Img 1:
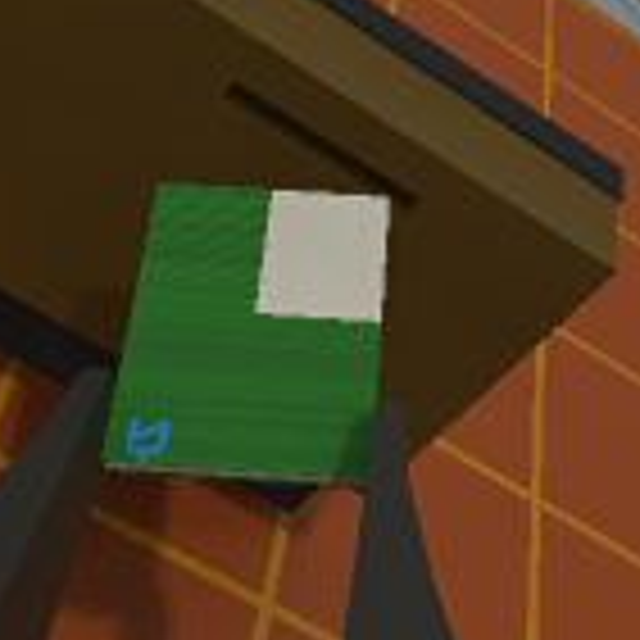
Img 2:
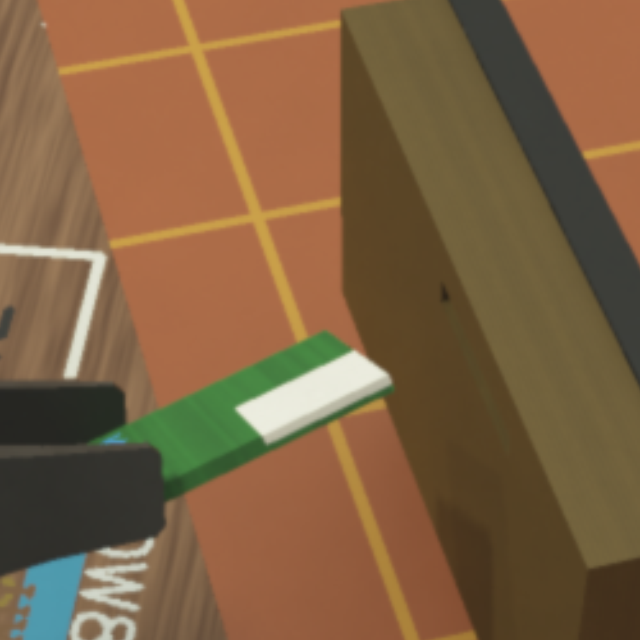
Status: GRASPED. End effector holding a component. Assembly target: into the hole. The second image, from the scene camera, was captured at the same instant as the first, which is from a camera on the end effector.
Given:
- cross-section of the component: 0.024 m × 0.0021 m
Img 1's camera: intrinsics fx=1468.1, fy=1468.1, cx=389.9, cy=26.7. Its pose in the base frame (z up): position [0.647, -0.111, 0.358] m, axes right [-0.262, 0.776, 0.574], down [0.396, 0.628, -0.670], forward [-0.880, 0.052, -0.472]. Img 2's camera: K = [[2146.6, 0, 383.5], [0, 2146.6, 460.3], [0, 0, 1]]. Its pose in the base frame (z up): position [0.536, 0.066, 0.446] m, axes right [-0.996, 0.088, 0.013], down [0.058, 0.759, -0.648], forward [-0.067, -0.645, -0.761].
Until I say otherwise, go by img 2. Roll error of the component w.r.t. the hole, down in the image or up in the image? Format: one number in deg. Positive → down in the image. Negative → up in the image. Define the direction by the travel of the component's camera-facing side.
-32
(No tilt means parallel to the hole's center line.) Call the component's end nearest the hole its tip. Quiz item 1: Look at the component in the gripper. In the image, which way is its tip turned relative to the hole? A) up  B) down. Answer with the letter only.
A
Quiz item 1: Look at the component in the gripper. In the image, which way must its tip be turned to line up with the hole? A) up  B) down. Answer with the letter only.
B
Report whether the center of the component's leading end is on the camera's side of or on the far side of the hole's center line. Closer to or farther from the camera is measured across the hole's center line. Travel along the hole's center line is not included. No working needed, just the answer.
far side
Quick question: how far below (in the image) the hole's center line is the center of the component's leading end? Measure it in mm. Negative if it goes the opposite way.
-3.6
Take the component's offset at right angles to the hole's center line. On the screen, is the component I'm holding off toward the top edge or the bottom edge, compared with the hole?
top
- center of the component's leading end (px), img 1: [274, 195]
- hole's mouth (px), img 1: [320, 150]
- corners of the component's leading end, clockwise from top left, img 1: [159, 181], [389, 196], [388, 209], [160, 193]
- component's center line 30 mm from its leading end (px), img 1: [238, 455]
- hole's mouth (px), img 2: [474, 366]
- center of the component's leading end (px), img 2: [359, 358]
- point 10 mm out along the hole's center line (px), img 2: [390, 384]
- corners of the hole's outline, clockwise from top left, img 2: [441, 280], [510, 437], [508, 458], [440, 301]
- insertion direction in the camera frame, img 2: [0.96, -0.20, 0.19]
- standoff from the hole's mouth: 12.5 mm
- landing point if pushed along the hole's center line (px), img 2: [463, 337]
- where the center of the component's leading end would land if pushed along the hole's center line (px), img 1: [293, 127]
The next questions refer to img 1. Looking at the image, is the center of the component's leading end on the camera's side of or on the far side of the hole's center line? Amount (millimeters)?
camera's side, 2.1 mm
